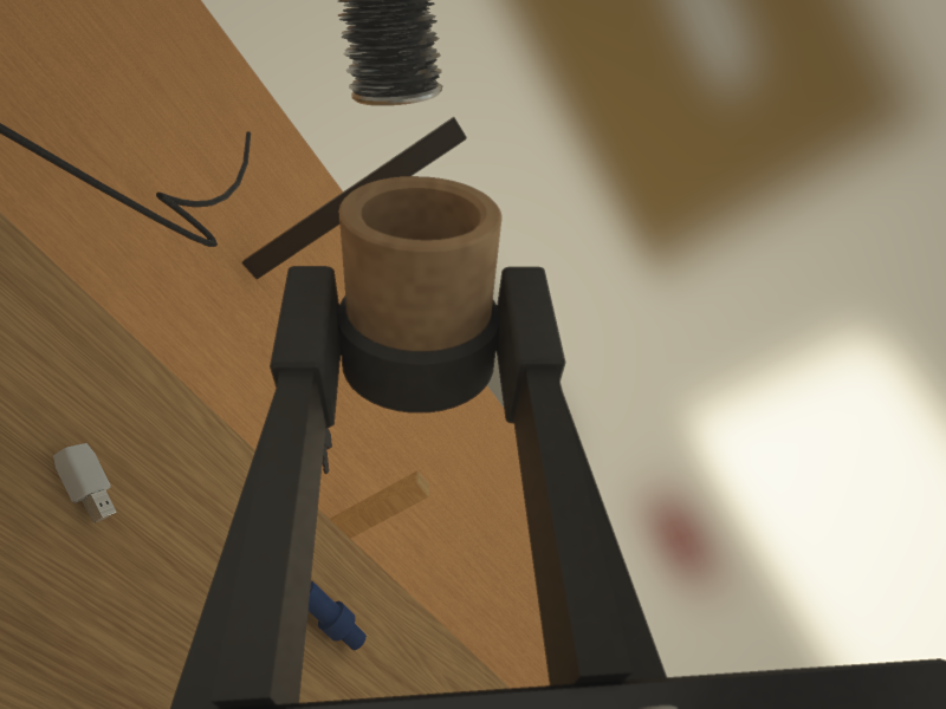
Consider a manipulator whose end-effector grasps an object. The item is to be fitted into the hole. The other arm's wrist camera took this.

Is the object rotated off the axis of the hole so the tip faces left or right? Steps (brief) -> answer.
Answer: Tip at (397, 95)
10 mm back along its center line: (389, 29)
If it were straight, that would be at (396, 29)
The difference has a component of 7.6 px left
At about 6.32 px/mm, that's 7.6 / 6.32 = 1.2 mm
Its tail end leans asin(1.2 / 10) = 7° that way, so its tip points right
=> right

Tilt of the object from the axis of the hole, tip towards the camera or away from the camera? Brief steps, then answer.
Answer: If it were straight, the object would be seen about 74° from end-on
It's seen about 79° from end-on
Its tail end leans 79 - 74 = 5° away from the camera, so its tip points towards the camera
=> towards

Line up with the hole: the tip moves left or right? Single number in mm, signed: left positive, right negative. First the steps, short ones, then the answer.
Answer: Tip at (397, 95), hole at (421, 208)
Gap along the axis ≈ 6.9 mm
Pushed straight in, it lands at (397, 136)
Its miss has a component of 23.8 px left
Scale that way ≈ 6.3 px/mm
Offset = 23.8 / 6.3 = 3.8 mm
=> -3.8

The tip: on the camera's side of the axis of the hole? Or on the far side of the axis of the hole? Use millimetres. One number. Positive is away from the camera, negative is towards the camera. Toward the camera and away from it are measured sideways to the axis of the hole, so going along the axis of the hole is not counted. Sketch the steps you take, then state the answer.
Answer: Tip at (397, 95), hole at (421, 208)
Gap along the axis ≈ 6.9 mm
Pushed straight in, it lands at (397, 136)
Its miss has a component of 70.2 px away from the camera
Scale that way ≈ 2.49 px/mm
Offset = 70.2 / 2.49 = 28.2 mm
=> +28.2

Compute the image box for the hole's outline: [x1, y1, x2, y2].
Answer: [360, 183, 480, 237]

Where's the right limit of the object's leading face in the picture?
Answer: (439, 92)

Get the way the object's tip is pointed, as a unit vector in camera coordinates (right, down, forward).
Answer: [0.06, 0.81, 0.58]

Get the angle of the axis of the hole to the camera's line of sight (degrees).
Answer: 64 deg

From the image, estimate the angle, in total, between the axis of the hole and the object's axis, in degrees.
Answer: 8 deg
